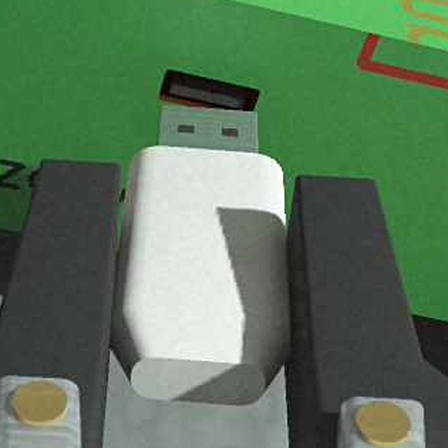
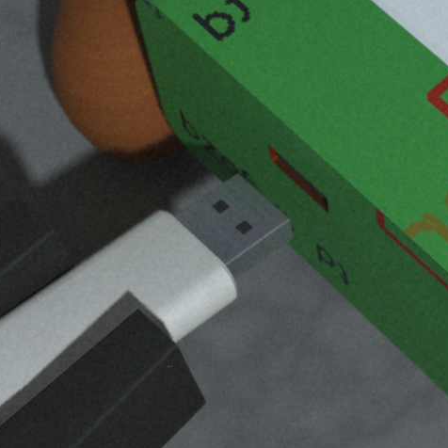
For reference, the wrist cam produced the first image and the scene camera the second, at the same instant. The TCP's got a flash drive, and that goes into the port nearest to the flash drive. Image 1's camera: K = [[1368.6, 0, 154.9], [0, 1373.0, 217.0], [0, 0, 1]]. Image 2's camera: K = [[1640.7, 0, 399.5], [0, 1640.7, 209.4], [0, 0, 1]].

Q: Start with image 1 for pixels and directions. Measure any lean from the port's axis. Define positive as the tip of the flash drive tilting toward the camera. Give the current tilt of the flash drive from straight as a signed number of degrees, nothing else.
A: -6

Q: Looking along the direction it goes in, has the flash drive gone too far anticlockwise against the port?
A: Yes

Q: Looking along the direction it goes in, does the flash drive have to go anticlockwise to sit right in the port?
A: No
